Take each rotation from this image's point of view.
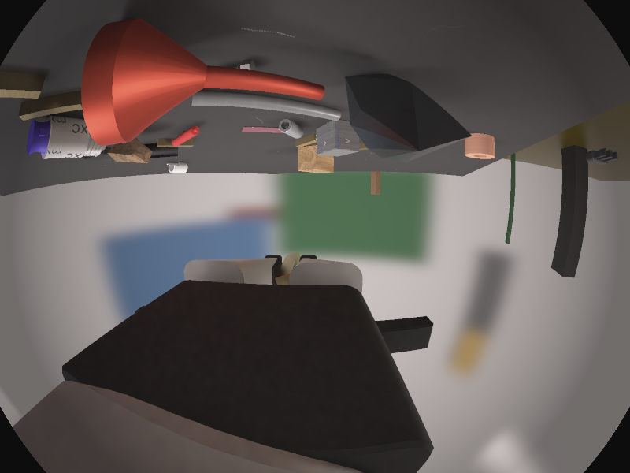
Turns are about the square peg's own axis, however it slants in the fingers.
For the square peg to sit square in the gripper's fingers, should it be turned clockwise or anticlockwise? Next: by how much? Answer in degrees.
18° clockwise
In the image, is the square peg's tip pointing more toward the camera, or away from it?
Away
